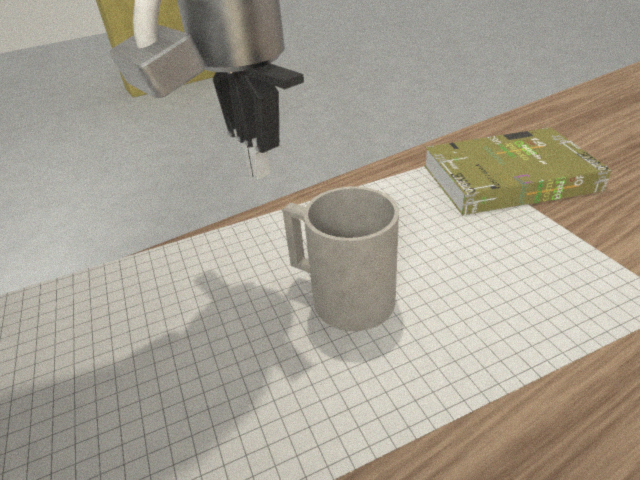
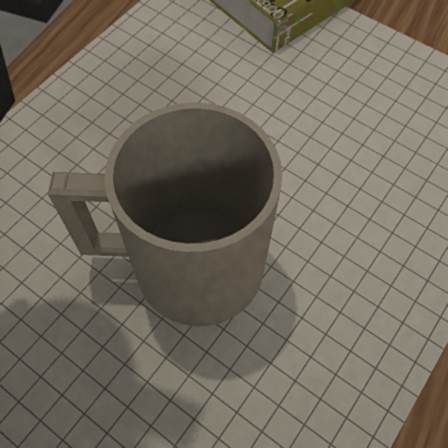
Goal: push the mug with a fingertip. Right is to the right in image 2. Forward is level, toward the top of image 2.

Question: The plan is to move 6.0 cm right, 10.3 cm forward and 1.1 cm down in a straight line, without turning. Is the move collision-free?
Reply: Yes.
